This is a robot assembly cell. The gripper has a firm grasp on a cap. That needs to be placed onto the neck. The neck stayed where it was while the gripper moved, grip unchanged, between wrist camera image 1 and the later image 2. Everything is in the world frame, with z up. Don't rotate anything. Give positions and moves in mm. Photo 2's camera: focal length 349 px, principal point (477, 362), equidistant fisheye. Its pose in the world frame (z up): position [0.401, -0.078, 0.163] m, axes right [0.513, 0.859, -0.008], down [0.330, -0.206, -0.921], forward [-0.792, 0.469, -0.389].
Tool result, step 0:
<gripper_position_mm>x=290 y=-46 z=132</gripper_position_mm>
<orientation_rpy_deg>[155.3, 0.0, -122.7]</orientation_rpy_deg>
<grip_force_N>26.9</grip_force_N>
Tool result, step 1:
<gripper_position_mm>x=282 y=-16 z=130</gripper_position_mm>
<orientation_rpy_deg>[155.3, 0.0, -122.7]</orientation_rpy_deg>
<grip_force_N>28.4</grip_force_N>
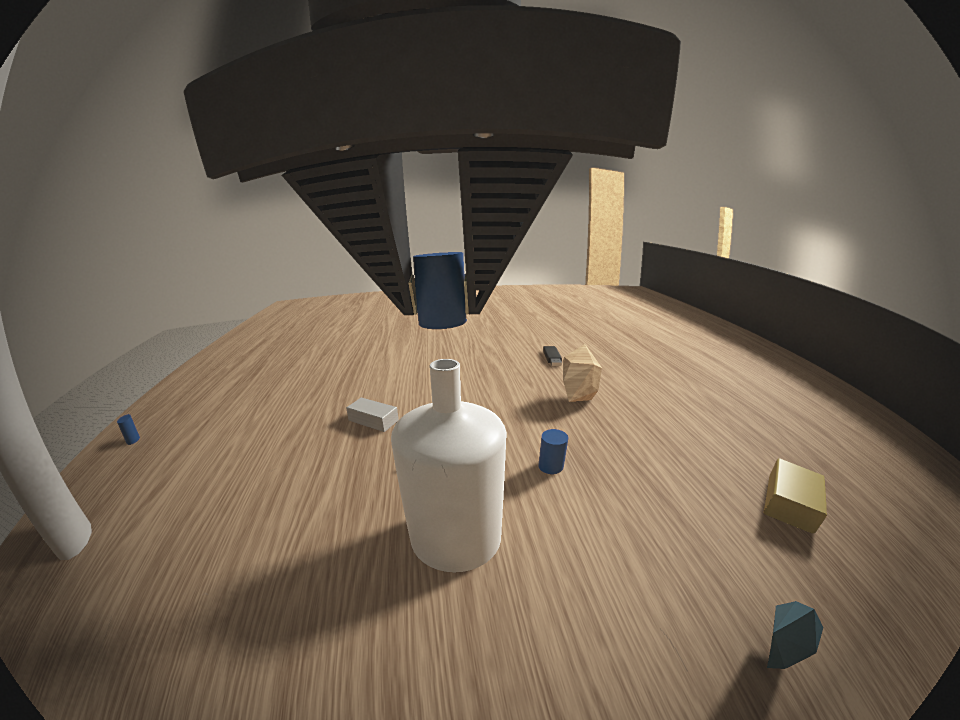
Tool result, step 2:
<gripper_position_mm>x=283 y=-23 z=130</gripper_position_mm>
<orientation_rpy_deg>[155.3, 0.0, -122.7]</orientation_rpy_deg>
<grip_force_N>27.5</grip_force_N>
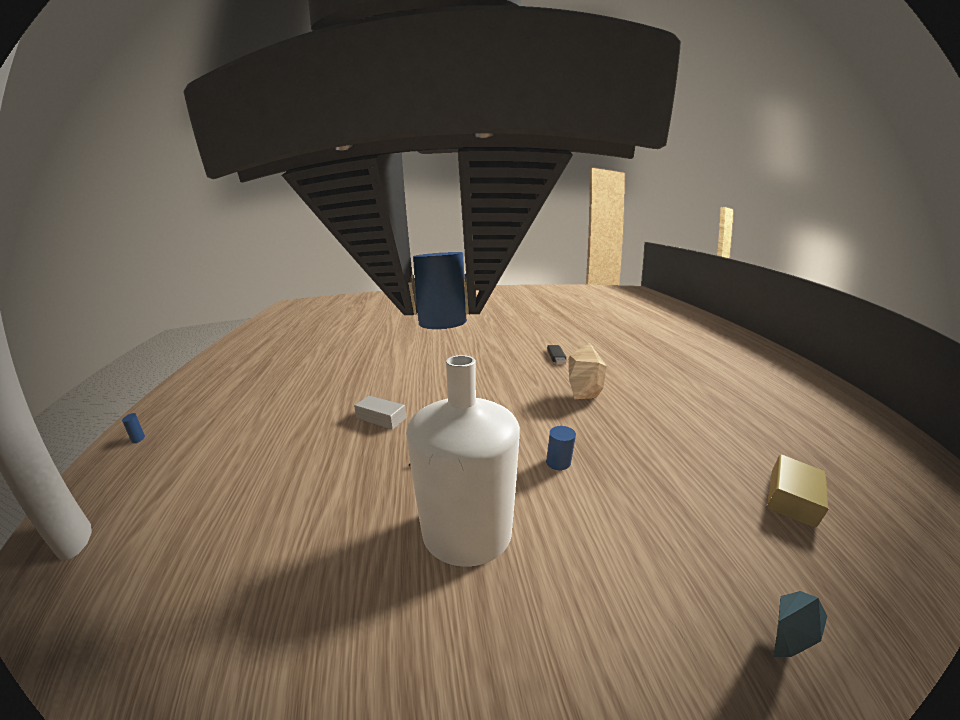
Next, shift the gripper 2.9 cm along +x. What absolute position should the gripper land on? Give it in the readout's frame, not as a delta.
x=312 y=-23 z=130

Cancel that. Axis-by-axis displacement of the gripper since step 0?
x=-7 y=23 z=-2
